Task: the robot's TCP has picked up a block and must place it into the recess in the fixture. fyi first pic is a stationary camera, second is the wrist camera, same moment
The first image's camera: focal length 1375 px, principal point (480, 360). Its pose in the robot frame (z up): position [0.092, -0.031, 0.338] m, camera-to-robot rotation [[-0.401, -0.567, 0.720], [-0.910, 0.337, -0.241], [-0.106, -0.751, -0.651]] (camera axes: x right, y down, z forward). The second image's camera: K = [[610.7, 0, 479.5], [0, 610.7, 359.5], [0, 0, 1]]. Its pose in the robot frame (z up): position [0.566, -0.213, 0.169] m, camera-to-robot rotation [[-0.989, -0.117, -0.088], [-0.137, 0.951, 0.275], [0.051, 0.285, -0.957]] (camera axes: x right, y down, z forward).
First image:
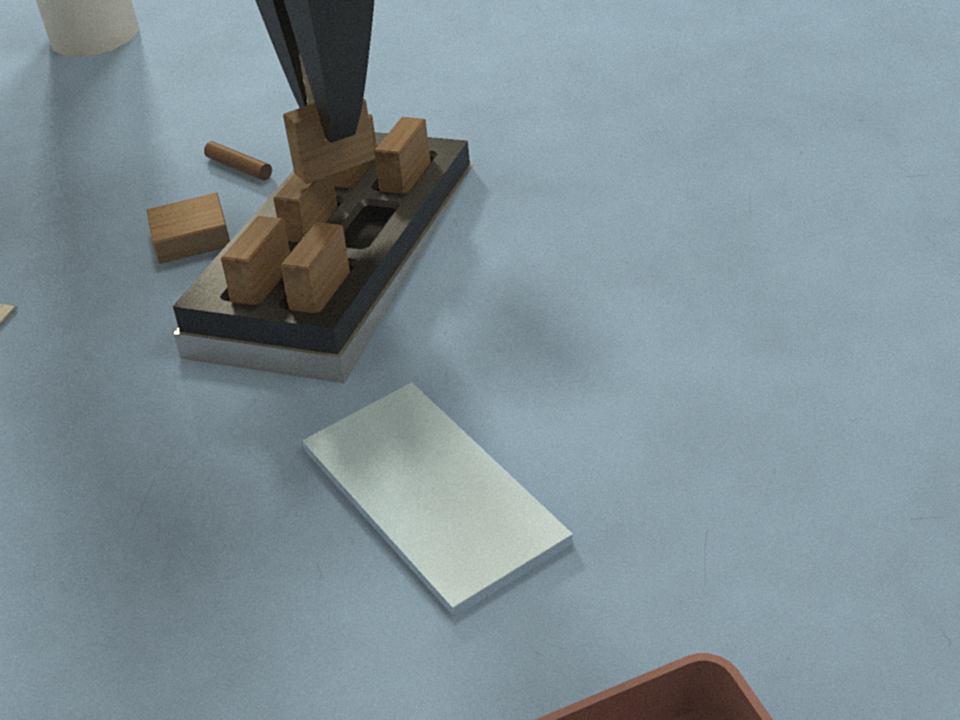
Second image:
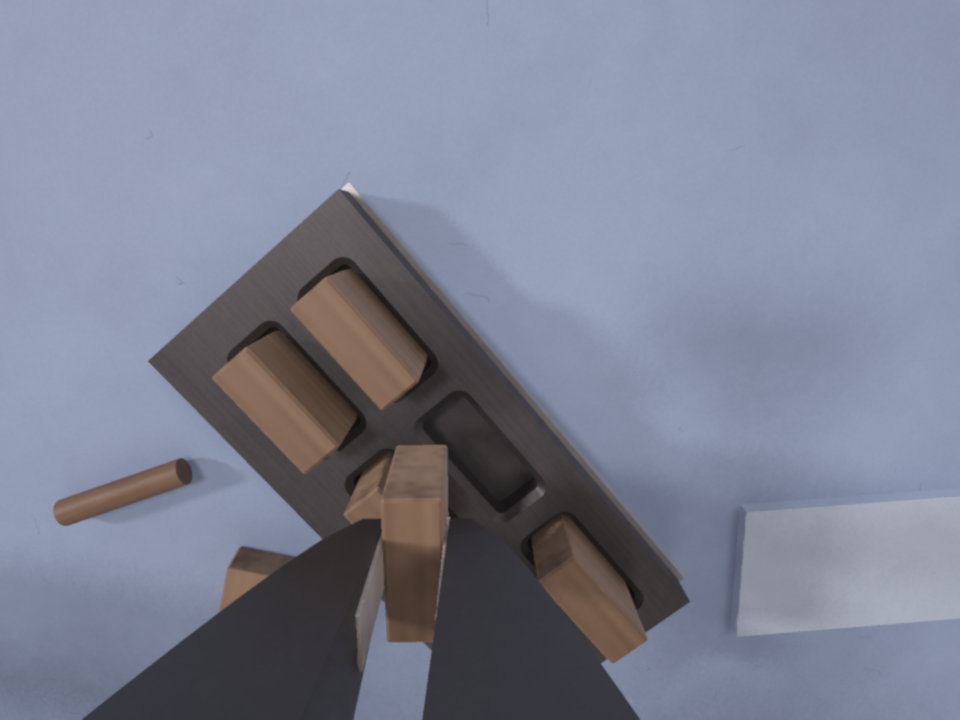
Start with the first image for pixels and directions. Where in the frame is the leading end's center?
(334, 166)
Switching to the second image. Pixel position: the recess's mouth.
(480, 458)
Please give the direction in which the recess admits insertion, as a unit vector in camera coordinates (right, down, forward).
[0.00, -0.23, 0.97]
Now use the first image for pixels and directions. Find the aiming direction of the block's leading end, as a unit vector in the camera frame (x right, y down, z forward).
[0.09, 0.78, 0.62]
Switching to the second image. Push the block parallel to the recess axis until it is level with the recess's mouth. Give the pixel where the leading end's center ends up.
(430, 470)
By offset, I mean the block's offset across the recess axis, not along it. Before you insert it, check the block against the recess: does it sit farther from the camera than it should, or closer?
Farther
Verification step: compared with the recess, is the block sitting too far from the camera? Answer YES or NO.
YES
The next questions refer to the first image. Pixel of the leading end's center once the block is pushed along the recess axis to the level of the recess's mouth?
(342, 212)
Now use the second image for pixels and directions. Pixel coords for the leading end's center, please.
(423, 506)
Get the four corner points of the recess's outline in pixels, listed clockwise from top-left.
(418, 428), (460, 394), (541, 487), (500, 519)
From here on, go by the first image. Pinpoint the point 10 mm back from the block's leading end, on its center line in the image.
(331, 145)
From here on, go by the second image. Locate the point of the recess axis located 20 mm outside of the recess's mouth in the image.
(480, 490)
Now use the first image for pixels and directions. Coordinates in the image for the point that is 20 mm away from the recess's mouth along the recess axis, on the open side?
(357, 180)
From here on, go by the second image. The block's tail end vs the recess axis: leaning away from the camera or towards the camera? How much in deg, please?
away, 1°
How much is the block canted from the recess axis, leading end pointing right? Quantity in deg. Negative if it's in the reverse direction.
-1
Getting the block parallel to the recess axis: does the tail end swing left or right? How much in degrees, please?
left, 1°
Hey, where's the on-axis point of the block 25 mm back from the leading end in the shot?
(414, 567)
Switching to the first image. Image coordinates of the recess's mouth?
(364, 223)
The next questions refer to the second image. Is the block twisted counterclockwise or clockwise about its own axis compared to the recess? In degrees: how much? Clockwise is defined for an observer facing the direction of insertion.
clockwise, 40°
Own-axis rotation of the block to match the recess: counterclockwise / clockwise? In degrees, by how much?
counterclockwise, 40°
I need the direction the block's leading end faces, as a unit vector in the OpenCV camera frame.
[-0.02, -0.25, 0.97]
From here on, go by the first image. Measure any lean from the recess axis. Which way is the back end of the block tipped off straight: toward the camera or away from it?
The back end is tipped toward the camera.
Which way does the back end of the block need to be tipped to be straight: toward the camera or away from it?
The back end needs to be tipped away from the camera.
